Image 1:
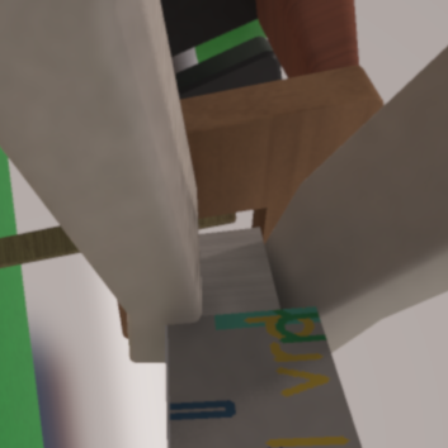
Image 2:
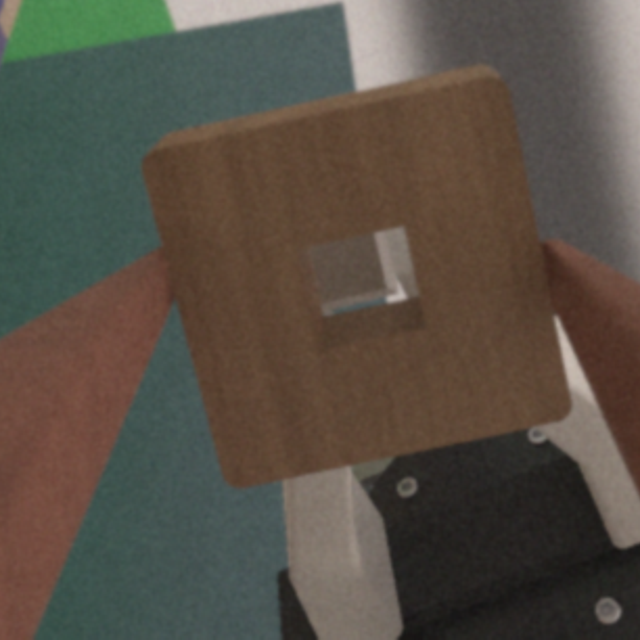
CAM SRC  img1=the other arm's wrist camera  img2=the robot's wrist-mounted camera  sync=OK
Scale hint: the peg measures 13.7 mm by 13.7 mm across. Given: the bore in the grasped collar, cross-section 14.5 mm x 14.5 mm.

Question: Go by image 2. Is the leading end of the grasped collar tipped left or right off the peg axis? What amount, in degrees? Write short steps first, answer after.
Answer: Leading end at x=361, y=259
10 mm back along its center line: x=361, y=285
If it were straight, that would be at x=364, y=274
The difference has a component of 2.5 px left
At about 7.44 px/mm, that's 2.5 / 7.44 = 0.3 mm
Its tail end leans asin(0.3 / 10) = 2° that way, so its leading end points right
Answer: 2° right

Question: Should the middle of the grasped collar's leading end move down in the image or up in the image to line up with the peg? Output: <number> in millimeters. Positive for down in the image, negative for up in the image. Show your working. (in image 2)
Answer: Leading end at x=361, y=259, peg at x=347, y=263
Gap along the axis ≈ 8.5 mm
Pushed straight on, it lands at x=358, y=249
Its miss has a component of 14.1 px up in the image
Scale that way ≈ 6.47 px/mm
Offset = 14.1 / 6.47 = 2.2 mm
Answer: +2.2

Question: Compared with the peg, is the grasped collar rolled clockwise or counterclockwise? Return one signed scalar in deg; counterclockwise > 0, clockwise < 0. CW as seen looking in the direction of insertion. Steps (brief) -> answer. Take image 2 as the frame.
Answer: Across its leading end, its midline runs from x=197, y=295 to x=525, y=224
Matched to the peg, that would run from x=198, y=296 to x=525, y=222
So it's rolled about 0°
Answer: 0

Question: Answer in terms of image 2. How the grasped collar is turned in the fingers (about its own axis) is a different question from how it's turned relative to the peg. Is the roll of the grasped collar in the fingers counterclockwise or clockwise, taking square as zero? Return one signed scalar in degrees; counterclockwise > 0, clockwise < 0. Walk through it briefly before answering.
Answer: Across its leading end, its midline runs from x=197, y=295 to x=525, y=224
Square in the fingers, that would run from x=192, y=262 to x=528, y=256
So it's rolled about 12° counterclockwise
Answer: +12

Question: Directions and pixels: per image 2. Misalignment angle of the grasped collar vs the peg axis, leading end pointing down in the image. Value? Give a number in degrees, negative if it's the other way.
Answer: -9

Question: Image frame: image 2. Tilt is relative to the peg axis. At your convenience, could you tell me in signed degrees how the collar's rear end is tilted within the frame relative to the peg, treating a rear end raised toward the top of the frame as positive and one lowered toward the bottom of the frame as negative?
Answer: -9°

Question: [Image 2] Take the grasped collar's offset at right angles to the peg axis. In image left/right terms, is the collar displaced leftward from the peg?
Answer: No

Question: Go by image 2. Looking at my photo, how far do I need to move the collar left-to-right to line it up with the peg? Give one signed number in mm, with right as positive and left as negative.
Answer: -1.8 mm
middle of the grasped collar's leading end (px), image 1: x=226, y=245
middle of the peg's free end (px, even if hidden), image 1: x=219, y=260
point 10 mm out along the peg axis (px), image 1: x=215, y=234
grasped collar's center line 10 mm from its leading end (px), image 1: x=220, y=215
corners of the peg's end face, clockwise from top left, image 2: x=307, y=238, x=372, y=223, x=387, y=288, x=322, y=303
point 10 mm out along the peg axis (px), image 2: x=349, y=277
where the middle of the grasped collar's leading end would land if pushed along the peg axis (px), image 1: x=230, y=267

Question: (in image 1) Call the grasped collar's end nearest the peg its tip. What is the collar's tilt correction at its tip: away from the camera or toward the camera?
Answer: The tip needs 9° toward the camera.

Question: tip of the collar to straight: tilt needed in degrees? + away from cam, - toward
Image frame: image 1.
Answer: -9°
